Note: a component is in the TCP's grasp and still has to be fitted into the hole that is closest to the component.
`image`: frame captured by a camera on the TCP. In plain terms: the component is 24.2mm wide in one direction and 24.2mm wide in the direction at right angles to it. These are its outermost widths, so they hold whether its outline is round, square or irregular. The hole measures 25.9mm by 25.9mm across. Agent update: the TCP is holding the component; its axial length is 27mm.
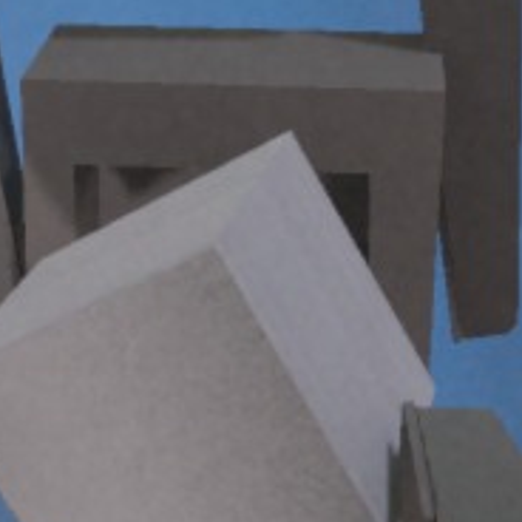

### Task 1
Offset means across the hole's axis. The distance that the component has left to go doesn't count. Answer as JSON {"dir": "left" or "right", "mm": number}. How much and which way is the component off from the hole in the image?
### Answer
{"dir": "right", "mm": 1.7}
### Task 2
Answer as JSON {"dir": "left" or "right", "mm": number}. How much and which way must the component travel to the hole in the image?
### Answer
{"dir": "left", "mm": 1.7}
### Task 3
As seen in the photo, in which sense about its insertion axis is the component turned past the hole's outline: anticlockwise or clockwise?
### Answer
anticlockwise
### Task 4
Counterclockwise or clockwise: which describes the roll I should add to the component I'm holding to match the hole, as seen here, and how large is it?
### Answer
Clockwise, 31°.
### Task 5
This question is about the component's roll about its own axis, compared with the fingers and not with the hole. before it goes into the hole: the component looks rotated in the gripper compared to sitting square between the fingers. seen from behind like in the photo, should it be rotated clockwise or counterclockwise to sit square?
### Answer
clockwise
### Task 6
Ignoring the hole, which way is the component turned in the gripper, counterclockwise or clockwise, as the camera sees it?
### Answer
It's turned counterclockwise in the gripper.
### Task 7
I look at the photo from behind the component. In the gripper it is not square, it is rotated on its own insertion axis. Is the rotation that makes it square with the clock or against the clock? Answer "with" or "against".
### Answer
with
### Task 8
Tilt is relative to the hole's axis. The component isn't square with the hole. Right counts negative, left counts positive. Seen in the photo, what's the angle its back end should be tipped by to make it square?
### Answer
-8°
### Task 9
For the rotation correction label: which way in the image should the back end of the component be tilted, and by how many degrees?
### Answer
Right, 8°
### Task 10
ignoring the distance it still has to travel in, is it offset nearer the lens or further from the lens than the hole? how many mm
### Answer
nearer the lens, 3.8 mm
